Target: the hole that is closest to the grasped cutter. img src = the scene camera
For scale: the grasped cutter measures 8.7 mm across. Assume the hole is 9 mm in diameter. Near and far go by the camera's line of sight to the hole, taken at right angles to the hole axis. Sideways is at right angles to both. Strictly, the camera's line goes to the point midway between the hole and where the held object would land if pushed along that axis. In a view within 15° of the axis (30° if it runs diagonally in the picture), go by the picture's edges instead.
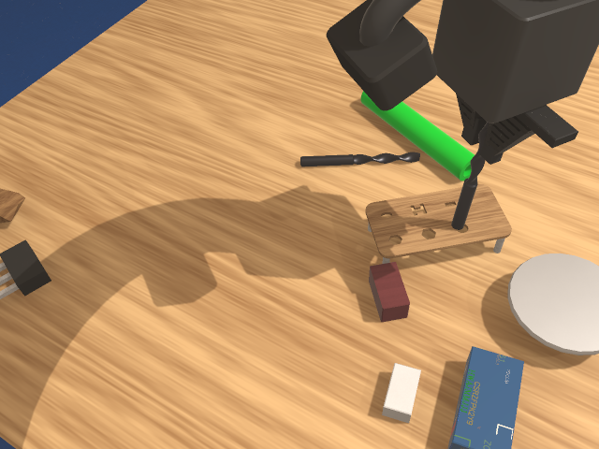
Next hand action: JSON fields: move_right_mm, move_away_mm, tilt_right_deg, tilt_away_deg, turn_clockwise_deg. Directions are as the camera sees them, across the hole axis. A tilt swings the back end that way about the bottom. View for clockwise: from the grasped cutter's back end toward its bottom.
{"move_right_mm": 3.2, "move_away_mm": -0.5, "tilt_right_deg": -2, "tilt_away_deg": -2, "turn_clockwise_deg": 0}

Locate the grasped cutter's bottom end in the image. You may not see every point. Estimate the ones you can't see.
(457, 225)

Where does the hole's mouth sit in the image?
(461, 227)

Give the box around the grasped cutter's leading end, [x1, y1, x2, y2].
[452, 222, 462, 229]

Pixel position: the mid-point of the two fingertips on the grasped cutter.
(480, 148)

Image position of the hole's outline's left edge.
(455, 226)

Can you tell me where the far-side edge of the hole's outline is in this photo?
(462, 223)

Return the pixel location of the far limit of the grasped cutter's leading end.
(458, 222)

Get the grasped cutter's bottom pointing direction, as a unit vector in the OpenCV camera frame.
[0.01, 0.64, 0.77]

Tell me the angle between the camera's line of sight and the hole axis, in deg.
40°

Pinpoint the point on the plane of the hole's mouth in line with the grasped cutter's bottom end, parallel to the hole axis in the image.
(457, 226)
